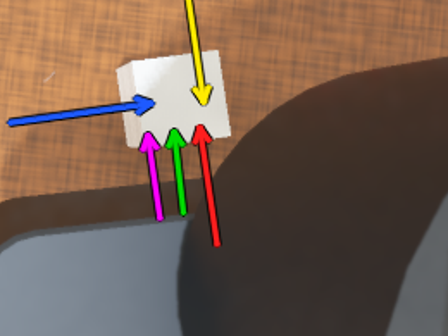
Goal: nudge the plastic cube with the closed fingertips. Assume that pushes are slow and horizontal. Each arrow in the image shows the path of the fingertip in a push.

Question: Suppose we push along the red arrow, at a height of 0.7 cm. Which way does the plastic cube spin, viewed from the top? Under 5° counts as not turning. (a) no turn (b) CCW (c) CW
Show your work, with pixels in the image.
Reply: The push goes from [217, 244] to [199, 127].
In the image, it goes mostly up.
The center of mass is at [170, 100]. Projected to the push's height, it's at [166, 101].
The push's line passes right of the center of mass.
Pushing up, right of the center of mass, turns it counterclockwise.
Answer: b
